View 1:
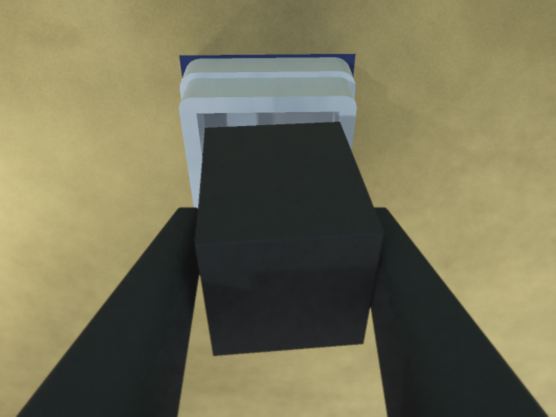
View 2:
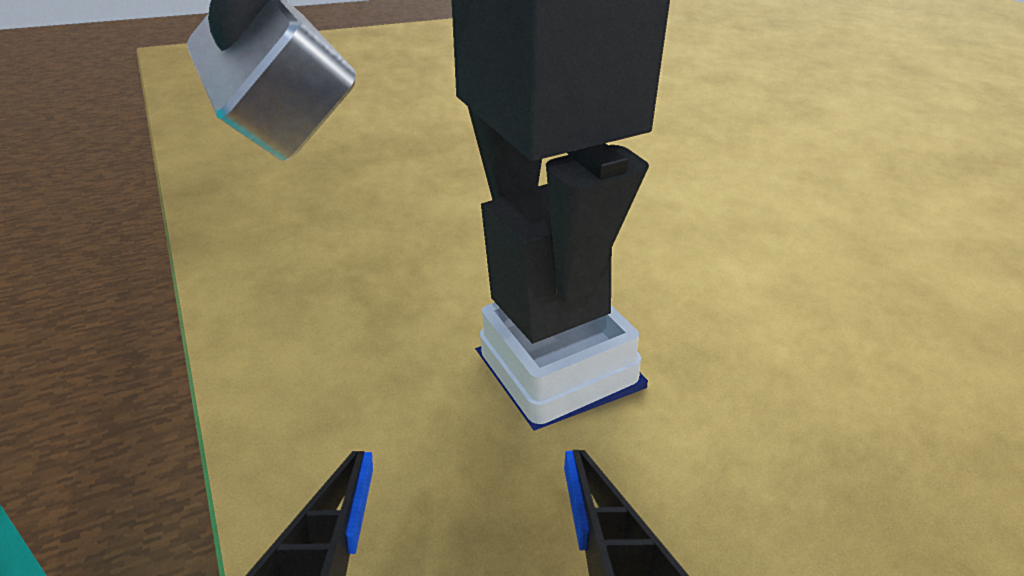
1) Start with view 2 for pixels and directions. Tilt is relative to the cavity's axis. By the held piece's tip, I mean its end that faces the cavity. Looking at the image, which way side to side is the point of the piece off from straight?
Right

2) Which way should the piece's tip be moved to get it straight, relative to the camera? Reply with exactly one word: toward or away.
away

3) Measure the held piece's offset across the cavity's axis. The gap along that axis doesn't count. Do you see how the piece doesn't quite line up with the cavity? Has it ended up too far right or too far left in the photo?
It's ended up too far left.
